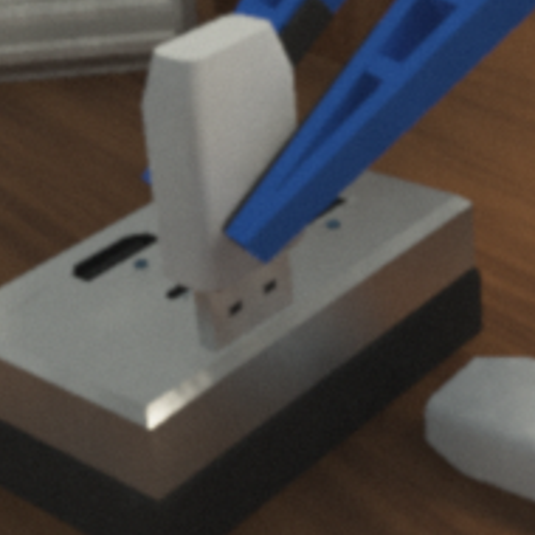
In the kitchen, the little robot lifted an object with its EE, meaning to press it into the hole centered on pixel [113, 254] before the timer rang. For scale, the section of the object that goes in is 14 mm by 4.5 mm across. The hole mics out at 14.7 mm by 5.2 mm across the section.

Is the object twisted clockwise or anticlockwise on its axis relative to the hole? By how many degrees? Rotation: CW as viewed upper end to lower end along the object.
1° clockwise
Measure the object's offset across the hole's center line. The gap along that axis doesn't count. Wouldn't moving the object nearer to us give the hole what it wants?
No
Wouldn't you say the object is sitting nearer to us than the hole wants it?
Yes
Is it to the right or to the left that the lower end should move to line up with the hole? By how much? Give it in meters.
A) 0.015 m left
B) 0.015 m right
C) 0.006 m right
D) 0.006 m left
A
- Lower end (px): [242, 323]
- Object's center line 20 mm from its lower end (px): [226, 173]
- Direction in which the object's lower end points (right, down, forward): [0.11, 0.94, 0.32]
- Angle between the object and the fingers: 52°
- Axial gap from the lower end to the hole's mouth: 0.003 m
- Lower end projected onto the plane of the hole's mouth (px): [244, 342]
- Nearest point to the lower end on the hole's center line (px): [111, 237]
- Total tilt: 0°
